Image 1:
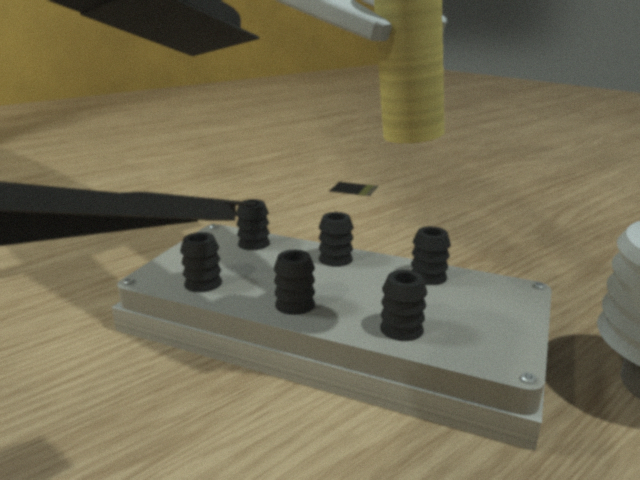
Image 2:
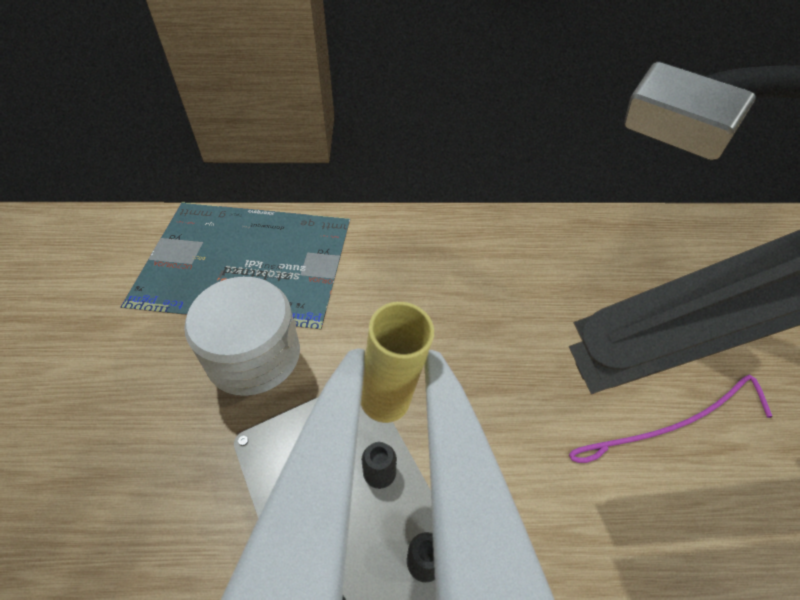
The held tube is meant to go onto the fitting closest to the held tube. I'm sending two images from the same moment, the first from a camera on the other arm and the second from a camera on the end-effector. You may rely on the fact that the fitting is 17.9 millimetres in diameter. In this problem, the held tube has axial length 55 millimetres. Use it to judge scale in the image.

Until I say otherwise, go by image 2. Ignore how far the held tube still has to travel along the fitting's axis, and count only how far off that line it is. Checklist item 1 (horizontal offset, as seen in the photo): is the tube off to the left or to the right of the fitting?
Right

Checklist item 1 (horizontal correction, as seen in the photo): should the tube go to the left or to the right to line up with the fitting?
Left

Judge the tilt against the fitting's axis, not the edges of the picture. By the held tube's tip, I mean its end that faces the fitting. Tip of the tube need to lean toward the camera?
Yes

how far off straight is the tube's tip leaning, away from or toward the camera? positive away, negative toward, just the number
+4°

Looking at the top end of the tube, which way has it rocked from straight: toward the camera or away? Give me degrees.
Toward the camera, 4°

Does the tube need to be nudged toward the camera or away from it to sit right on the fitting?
Toward it

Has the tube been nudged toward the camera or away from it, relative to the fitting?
Away from it

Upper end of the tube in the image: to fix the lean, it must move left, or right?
left
